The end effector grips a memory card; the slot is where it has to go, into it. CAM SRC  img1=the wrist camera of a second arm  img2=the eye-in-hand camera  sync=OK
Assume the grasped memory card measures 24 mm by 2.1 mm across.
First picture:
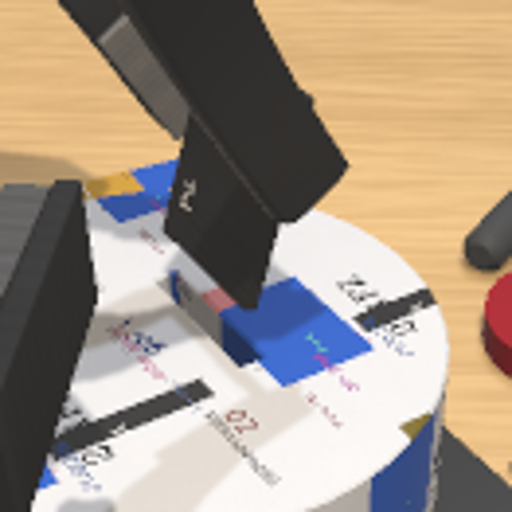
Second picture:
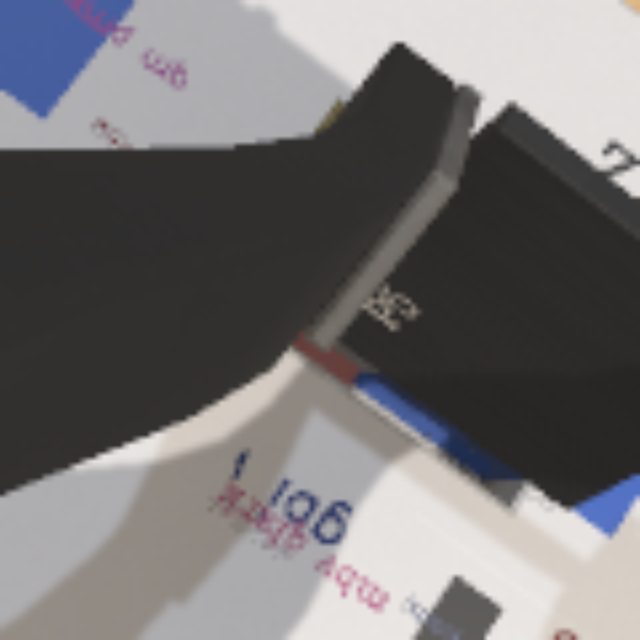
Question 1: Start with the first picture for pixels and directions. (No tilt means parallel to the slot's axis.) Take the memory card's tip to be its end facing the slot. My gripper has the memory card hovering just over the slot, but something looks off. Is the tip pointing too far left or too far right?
Too far left.
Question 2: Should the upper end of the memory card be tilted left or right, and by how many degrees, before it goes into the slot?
Left, 16 degrees
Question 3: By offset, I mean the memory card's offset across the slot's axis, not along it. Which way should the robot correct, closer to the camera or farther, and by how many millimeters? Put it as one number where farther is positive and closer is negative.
+2 mm
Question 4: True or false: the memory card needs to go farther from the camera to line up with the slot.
True
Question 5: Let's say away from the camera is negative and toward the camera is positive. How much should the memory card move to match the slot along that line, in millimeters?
-2 mm
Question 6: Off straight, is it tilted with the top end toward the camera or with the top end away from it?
Top away
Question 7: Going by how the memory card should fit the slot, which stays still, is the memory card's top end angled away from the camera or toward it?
The top end is angled 8 degrees away from the camera.
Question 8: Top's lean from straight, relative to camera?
8° away from the camera.
